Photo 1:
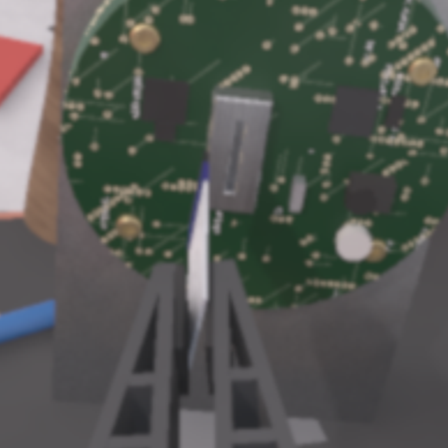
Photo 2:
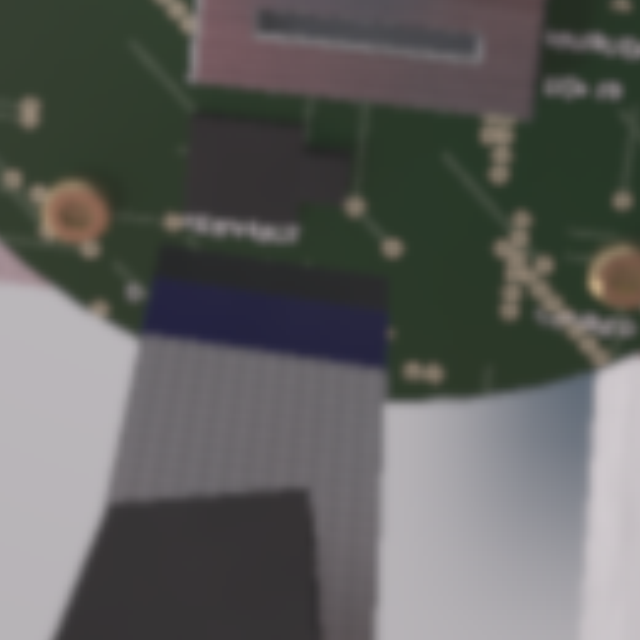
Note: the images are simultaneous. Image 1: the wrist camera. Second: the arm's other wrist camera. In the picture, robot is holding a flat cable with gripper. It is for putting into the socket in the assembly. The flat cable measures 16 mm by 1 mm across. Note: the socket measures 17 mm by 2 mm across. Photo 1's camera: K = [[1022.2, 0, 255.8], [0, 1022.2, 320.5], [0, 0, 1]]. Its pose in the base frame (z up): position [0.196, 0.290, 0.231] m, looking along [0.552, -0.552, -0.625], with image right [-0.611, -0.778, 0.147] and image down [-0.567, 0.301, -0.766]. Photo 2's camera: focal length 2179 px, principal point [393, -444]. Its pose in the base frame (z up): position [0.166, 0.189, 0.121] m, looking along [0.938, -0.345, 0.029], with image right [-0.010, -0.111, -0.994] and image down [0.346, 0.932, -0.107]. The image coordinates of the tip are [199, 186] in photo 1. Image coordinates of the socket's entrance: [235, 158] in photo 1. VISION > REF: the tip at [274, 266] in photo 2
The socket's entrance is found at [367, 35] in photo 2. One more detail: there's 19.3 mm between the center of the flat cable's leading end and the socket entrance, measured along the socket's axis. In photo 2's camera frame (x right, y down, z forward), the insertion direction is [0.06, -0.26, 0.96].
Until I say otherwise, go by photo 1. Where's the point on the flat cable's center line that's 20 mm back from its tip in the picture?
[197, 251]

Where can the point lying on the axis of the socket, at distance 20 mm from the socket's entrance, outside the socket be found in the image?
[238, 211]

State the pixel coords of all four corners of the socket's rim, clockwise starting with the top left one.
[236, 121], [245, 122], [234, 193], [225, 192]

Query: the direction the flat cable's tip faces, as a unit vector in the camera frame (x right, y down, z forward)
[-0.03, -0.66, 0.75]

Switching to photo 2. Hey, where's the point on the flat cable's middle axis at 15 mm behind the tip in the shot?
[256, 407]

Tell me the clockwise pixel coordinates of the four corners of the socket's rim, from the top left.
[258, 11], [479, 36], [476, 59], [256, 34]

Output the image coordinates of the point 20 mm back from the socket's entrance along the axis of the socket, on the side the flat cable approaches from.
[347, 174]

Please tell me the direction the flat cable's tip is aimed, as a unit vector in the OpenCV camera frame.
[0.02, -0.27, 0.96]

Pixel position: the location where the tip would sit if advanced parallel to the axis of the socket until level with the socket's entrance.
[301, 123]

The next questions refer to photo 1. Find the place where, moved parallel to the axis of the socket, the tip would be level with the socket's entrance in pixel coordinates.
[198, 135]

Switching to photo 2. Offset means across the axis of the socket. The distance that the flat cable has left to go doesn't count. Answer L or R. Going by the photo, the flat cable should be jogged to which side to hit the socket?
R

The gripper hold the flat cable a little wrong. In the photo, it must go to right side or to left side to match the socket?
Right side

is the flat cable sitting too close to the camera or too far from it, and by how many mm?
too far from the camera, 8.4 mm

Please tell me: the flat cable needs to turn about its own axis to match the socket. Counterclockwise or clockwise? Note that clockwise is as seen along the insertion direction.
counterclockwise

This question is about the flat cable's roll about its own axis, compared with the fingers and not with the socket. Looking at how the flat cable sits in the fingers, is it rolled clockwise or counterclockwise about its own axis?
clockwise

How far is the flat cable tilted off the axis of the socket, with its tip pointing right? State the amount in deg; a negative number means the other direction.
-2.2

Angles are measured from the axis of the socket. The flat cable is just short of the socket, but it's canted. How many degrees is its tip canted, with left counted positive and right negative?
+2.2°
